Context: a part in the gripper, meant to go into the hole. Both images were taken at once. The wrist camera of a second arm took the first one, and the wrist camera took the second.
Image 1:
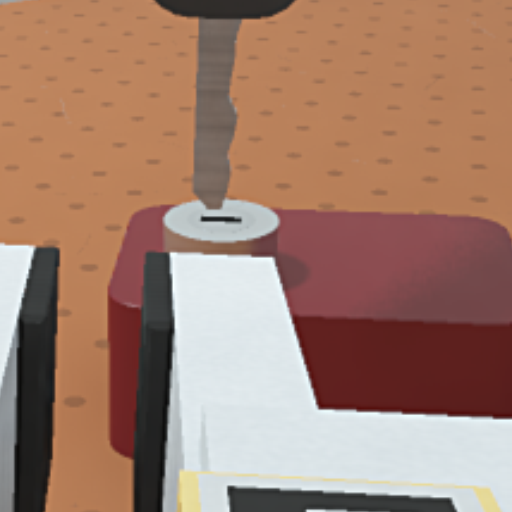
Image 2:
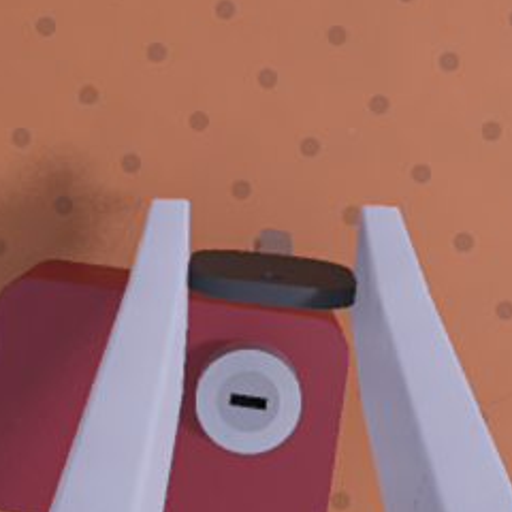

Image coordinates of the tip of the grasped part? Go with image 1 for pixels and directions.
[214, 207]

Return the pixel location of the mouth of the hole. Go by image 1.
[221, 219]

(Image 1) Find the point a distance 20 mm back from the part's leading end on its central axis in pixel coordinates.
[219, 90]

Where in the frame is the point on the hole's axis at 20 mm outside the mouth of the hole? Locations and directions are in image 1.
[223, 122]

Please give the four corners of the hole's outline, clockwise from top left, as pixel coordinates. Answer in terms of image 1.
[201, 216], [241, 217], [241, 222], [200, 221]

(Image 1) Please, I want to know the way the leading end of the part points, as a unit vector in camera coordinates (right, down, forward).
[0.00, 0.92, 0.38]

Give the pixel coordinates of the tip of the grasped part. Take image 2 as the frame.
[270, 234]

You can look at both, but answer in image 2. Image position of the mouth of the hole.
[248, 401]

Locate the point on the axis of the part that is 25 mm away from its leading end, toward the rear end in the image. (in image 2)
[270, 255]

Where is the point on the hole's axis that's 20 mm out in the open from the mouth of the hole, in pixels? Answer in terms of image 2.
[248, 425]

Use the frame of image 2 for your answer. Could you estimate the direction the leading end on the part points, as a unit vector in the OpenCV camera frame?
[0.06, -0.12, 0.99]

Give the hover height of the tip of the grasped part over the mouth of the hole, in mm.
17.4

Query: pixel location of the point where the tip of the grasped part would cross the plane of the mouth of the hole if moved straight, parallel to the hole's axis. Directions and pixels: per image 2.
[269, 226]

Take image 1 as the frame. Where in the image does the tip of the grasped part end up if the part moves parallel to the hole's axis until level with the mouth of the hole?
[212, 301]

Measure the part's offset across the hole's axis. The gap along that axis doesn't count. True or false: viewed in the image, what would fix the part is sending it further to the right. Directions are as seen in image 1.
True

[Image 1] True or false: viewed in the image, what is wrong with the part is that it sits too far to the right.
False

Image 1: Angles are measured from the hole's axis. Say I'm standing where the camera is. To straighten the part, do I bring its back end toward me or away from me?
Toward

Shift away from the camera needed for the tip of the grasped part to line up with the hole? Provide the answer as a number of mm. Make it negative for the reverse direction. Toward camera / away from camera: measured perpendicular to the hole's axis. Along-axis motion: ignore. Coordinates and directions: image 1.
38.1

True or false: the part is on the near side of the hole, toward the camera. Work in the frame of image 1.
True

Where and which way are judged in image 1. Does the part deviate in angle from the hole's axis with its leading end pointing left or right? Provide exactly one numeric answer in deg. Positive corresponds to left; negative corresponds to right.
1

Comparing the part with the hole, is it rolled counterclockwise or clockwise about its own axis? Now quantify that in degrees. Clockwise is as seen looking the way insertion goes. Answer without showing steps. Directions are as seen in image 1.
2° counterclockwise

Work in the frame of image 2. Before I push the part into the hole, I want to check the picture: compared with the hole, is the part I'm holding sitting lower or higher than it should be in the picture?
higher
